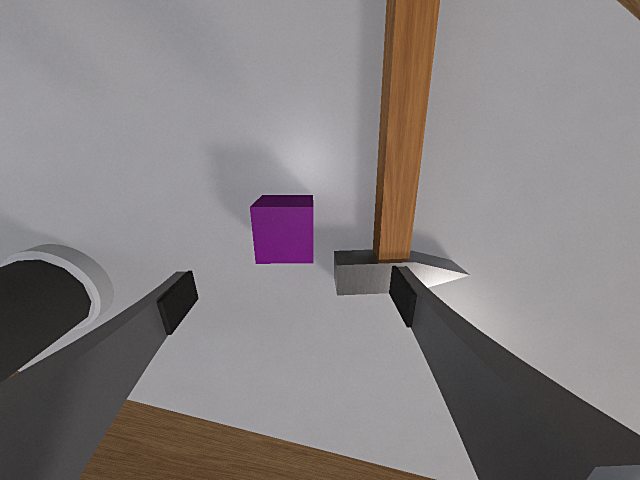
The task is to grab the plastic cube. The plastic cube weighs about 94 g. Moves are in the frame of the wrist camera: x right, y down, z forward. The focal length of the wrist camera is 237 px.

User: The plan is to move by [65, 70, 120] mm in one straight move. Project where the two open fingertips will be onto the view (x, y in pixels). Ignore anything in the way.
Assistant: [326, 333] and [419, 330]

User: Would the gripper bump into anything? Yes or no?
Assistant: No
